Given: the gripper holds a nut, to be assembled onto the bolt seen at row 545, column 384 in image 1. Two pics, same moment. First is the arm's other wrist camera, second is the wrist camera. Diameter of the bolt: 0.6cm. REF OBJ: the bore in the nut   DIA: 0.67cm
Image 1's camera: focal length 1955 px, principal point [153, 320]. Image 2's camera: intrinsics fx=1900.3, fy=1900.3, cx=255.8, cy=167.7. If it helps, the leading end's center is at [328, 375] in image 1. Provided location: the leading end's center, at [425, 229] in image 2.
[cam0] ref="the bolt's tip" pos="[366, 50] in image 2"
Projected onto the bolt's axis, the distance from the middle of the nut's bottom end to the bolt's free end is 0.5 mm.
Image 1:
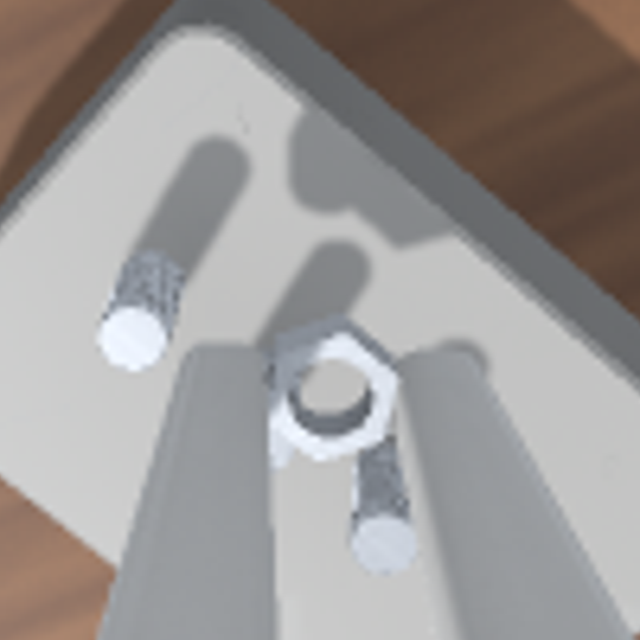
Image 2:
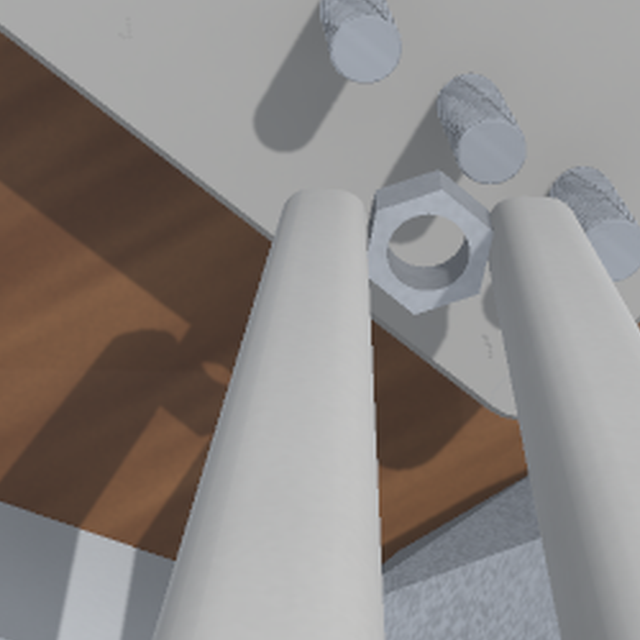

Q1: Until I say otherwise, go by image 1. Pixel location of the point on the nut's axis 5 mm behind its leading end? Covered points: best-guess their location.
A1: [331, 398]

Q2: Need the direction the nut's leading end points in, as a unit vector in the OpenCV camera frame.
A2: [0.04, -0.34, 0.94]

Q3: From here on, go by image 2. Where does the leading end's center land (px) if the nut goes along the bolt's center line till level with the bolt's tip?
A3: [424, 227]

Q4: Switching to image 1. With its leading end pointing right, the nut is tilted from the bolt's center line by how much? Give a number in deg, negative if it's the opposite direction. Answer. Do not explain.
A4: -4

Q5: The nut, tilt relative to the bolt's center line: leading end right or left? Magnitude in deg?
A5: 4 degrees left

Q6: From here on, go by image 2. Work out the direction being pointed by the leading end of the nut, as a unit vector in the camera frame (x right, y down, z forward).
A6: [0.04, -0.34, 0.94]

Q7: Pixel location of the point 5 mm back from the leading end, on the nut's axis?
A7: [428, 252]

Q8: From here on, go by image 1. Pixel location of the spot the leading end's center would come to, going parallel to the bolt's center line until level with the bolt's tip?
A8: [328, 372]

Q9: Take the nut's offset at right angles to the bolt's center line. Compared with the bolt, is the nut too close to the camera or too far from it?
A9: Too close

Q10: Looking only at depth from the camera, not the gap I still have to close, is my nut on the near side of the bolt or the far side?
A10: It's on the near side.
